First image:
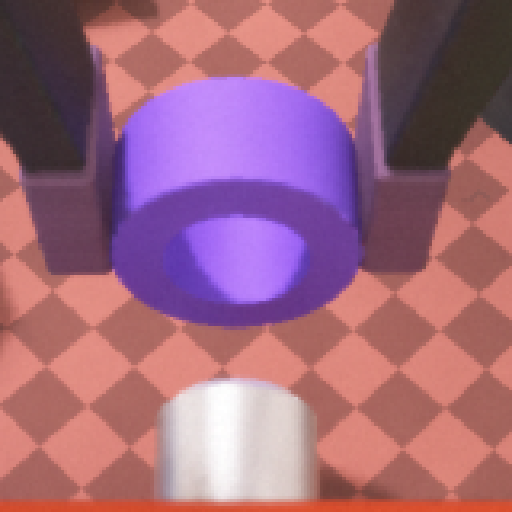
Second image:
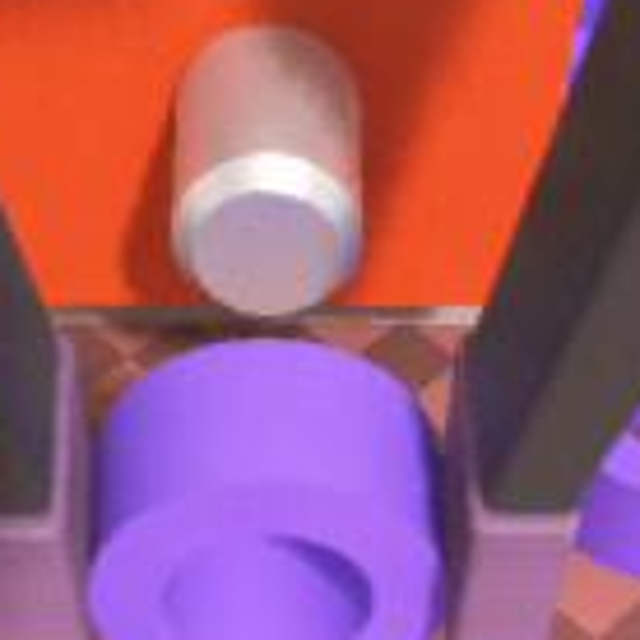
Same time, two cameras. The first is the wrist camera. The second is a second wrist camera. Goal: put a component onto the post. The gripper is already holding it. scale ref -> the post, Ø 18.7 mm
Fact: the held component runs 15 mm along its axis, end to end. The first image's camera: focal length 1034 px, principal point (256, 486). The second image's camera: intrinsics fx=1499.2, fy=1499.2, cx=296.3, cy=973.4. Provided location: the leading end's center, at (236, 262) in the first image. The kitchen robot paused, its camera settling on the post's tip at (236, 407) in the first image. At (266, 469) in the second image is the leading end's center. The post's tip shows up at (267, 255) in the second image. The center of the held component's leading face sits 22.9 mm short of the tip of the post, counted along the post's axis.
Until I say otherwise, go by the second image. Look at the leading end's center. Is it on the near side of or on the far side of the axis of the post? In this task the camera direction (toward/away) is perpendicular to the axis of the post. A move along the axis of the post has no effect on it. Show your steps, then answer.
The second image: leading end at (266, 469), post at (267, 255)
The first image: leading end at (236, 262), post at (236, 407)
Let g be the gap along the axis, d the offset away from the second image's camera, and s the offset to the right in the second image
s ≈ 0.1 mm
In the second image it looks 18.2 mm out along the axis: 0.66 g + 0.75 d = 18.2
In the first image it looks 18.7 mm out along the axis: 0.89 g - 0.45 d - 0.01 s = 18.7
Solving: g = 23.0 mm, d = 4.0 mm
Answer: far side
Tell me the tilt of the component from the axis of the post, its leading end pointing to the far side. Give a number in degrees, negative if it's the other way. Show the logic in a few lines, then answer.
Leading end at (266, 469)
10 mm back along its center line: (267, 556)
If it were straight, that would be at (266, 556)
The difference has a component of 0.5 px to the far side
At about 7.06 px/mm, that's 0.5 / 7.06 = 0.1 mm
Its rear end leans asin(0.1 / 10) = 1° that way, so its leading end points to the near side
Answer: -1
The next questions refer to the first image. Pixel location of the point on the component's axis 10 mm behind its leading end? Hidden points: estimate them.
(236, 199)
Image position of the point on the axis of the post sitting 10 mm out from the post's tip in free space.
(236, 333)
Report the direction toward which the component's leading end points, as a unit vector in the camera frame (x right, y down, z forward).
[0.02, 0.92, -0.38]
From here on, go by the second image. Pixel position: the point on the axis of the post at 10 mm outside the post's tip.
(266, 332)
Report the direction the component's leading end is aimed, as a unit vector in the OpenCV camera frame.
[-0.02, -0.92, 0.38]
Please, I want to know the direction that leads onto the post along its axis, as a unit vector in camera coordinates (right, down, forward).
[0.00, -0.92, 0.39]
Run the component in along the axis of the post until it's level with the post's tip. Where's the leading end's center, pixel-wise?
(267, 289)
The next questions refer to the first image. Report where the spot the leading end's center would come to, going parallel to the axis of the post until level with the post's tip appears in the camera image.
(236, 423)
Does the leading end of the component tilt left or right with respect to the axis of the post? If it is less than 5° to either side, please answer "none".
none
